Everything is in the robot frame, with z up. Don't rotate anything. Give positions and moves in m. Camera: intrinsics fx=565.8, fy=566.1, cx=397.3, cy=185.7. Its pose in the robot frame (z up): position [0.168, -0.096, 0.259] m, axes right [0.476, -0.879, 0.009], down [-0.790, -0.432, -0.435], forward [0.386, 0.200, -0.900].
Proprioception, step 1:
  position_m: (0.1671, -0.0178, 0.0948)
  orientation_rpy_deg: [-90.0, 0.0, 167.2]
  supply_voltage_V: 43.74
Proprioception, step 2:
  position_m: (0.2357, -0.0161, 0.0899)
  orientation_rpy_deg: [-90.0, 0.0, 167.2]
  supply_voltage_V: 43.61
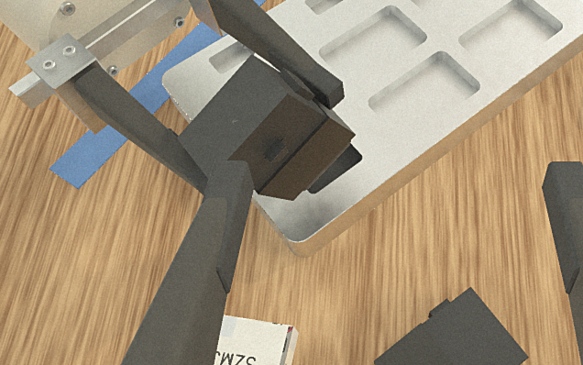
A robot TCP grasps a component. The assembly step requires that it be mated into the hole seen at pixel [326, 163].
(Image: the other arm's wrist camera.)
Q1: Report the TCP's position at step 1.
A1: (0.1671, -0.0178, 0.0948)
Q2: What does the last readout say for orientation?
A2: [-90.0, 0.0, 167.2]
